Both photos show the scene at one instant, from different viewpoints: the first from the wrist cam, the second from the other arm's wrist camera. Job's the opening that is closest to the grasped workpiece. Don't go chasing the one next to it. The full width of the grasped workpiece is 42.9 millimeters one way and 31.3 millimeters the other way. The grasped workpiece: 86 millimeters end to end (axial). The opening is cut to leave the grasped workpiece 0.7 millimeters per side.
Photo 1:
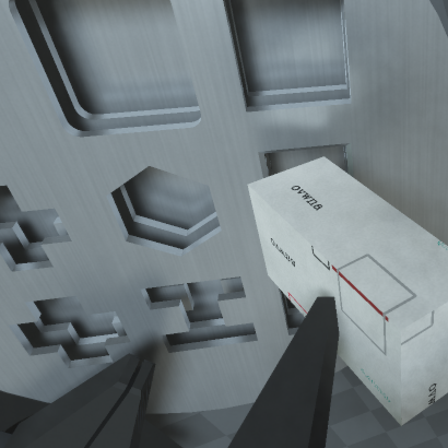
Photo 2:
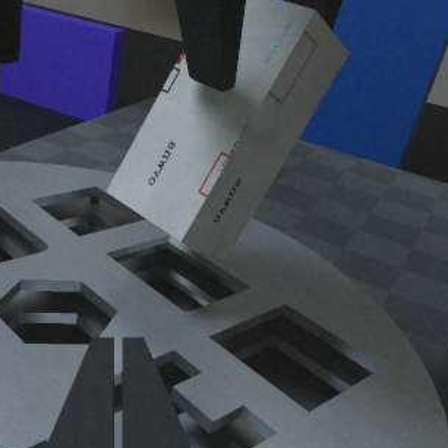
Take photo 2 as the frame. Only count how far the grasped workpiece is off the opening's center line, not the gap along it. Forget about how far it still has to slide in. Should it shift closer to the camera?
No

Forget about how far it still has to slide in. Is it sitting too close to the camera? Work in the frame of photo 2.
Yes

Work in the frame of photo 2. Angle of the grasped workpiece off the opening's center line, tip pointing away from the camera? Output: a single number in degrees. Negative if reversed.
-21

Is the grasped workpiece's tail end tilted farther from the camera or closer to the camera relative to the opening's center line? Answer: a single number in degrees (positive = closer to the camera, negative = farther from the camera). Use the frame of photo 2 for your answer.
-21

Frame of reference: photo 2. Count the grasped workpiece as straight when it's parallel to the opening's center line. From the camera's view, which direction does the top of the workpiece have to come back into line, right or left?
Left

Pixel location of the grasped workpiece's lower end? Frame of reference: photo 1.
(295, 217)

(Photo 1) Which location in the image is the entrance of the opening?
(312, 198)

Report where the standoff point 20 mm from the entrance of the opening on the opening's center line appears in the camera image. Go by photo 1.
(314, 225)

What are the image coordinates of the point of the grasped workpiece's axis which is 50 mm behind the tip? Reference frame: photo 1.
(370, 287)

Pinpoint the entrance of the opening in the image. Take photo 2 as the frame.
(177, 270)

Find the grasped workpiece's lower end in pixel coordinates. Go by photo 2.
(165, 225)

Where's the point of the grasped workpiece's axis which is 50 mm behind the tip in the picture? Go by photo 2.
(232, 108)

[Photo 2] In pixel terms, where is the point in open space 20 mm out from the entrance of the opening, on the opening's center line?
(186, 226)

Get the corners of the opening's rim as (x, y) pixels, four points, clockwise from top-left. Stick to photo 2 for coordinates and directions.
(111, 254), (169, 238), (244, 286), (186, 308)

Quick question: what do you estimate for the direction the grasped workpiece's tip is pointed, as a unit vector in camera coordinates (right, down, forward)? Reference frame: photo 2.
[-0.48, 0.85, 0.20]

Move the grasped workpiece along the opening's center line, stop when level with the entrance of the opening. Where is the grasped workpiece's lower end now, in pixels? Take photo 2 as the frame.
(157, 269)

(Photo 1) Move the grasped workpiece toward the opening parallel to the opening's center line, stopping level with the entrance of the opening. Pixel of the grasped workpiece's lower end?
(294, 191)

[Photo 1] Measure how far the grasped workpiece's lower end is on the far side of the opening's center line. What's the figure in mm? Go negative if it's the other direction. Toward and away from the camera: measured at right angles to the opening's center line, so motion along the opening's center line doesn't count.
-3.9

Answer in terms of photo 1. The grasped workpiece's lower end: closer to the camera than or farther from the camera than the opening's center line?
closer
